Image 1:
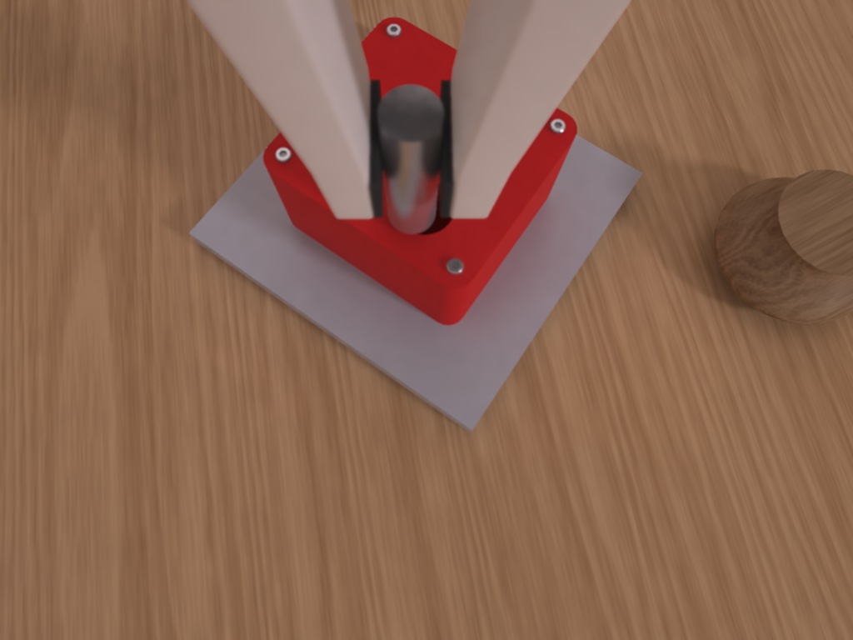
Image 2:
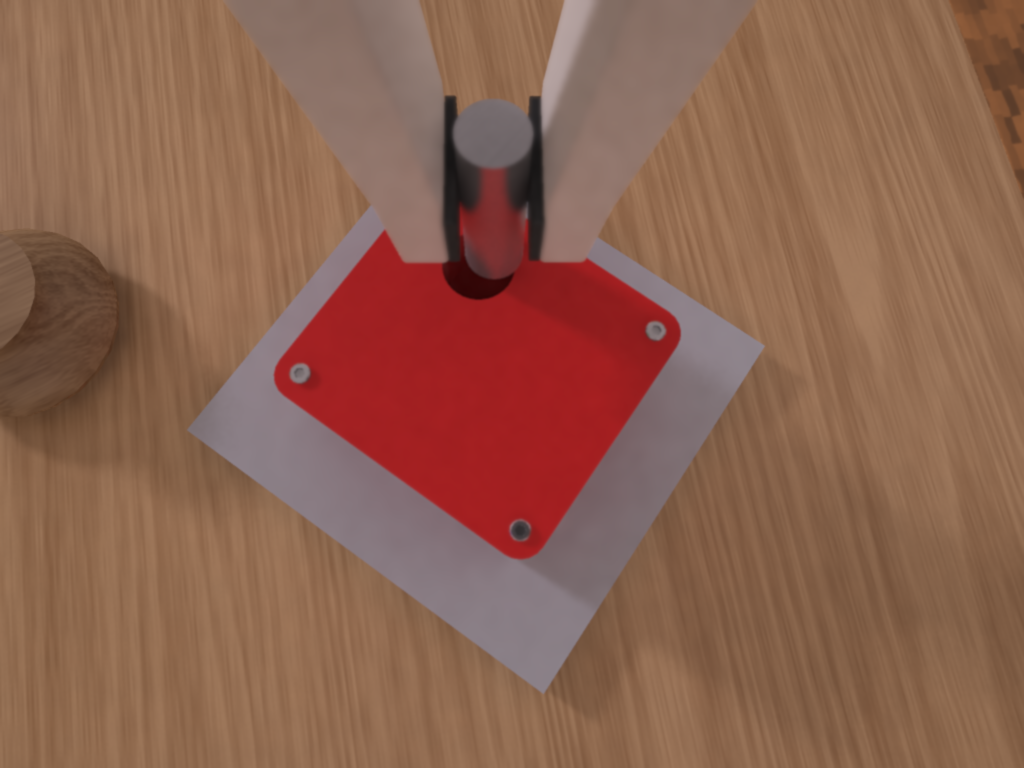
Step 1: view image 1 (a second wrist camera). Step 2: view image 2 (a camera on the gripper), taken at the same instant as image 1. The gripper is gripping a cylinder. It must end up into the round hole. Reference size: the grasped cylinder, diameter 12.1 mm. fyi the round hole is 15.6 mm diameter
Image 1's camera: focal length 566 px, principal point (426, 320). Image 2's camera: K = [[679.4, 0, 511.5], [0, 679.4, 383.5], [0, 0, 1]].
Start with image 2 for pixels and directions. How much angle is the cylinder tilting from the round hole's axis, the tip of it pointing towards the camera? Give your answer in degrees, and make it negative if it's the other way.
2
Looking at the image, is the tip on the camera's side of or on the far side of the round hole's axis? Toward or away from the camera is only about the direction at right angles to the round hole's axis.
far side
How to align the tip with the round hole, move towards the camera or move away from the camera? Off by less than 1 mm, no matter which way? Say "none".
towards
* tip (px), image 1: (411, 211)
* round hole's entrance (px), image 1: (424, 207)
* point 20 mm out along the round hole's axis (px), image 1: (425, 164)
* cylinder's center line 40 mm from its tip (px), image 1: (410, 116)
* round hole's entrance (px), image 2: (478, 265)
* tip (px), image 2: (494, 252)
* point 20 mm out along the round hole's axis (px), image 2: (476, 222)
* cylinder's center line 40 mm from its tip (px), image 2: (493, 137)
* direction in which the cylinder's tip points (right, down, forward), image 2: [-0.02, 0.25, 0.97]
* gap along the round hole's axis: 2 mm
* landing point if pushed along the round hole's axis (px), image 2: (494, 255)
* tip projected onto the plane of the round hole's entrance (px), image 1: (411, 214)
